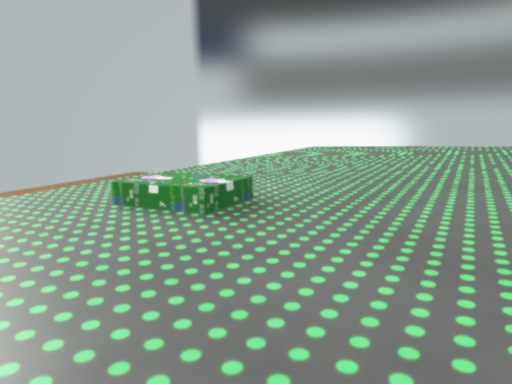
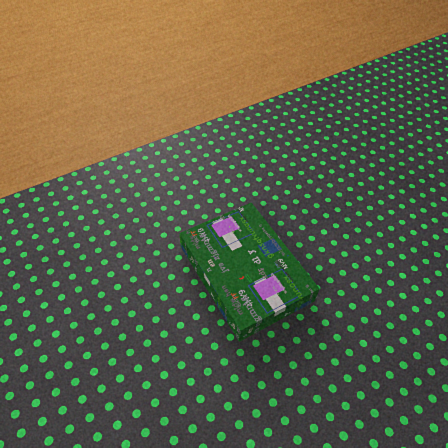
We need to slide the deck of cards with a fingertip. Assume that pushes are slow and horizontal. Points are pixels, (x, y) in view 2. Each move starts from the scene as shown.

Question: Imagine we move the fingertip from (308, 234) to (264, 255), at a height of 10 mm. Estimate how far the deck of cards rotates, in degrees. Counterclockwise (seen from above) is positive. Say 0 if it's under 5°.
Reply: 0

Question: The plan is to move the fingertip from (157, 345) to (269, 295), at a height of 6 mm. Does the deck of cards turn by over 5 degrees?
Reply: Yes.

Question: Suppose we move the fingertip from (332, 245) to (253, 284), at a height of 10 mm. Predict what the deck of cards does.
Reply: It slides, and turns clockwise by about 30° (seen from above).

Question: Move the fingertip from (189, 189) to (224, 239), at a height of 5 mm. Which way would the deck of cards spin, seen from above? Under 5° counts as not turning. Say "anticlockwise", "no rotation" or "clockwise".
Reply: no rotation

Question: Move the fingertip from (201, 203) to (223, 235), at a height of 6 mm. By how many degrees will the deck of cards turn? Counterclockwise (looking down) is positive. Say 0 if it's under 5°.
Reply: 0

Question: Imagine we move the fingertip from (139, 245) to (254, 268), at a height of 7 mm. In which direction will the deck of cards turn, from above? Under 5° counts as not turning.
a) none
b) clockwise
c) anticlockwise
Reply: b

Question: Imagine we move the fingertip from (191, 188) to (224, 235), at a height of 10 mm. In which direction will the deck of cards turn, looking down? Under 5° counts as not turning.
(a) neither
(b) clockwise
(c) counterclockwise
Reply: a

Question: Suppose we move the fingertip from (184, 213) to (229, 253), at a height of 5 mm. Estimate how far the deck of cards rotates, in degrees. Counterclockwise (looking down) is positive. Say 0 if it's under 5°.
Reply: 0

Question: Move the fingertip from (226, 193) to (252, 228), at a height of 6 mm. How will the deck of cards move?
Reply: It slides, and turns clockwise by about 10° (seen from above).

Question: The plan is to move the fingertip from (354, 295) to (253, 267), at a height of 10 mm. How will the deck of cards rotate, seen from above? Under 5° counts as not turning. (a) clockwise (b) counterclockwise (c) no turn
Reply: a

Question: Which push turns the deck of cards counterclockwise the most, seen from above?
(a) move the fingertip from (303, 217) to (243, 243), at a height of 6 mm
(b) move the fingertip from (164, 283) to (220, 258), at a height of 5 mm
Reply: (a)
